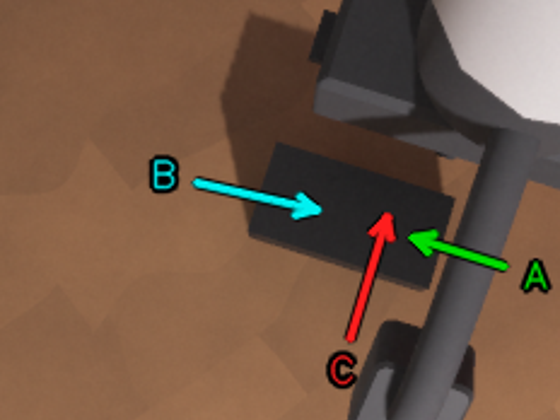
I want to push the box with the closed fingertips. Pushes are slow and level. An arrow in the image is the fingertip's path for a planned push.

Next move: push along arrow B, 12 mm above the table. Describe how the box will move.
It slides along with almost no turn.
